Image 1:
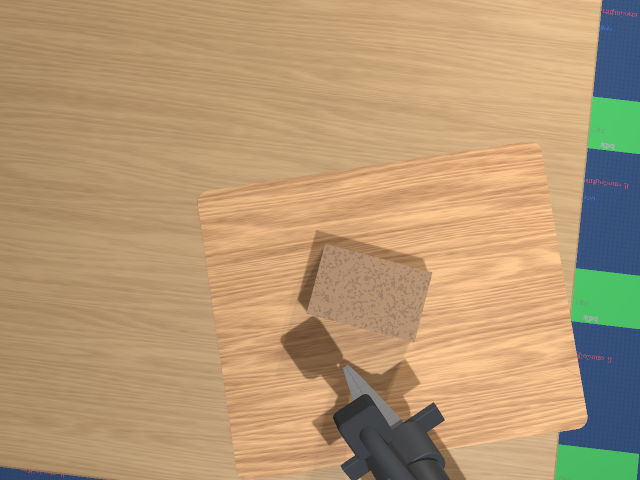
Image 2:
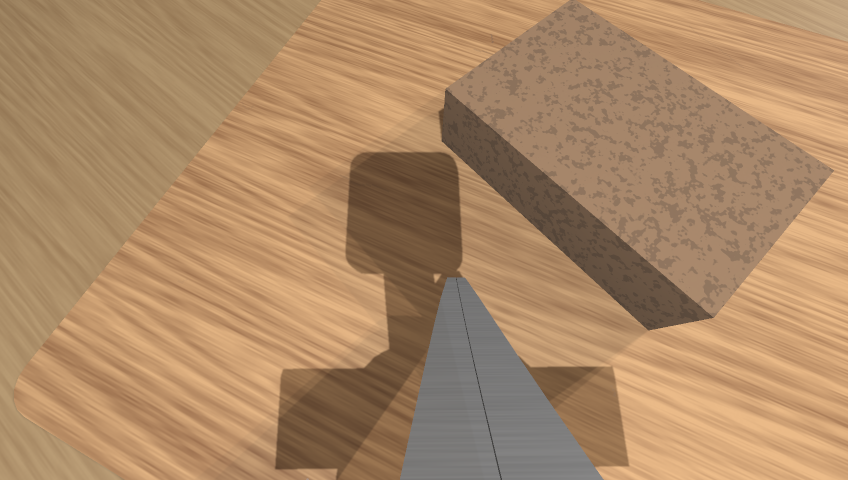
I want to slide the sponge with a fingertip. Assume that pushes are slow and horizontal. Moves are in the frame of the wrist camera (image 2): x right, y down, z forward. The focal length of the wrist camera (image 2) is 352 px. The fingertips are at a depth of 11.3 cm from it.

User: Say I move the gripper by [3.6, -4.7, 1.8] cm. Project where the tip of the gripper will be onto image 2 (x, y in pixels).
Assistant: [546, 159]

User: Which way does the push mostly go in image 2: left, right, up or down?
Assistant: up

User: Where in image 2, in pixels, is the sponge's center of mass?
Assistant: [608, 153]

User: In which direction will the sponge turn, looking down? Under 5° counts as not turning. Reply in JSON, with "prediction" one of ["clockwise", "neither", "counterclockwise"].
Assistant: {"prediction": "clockwise"}
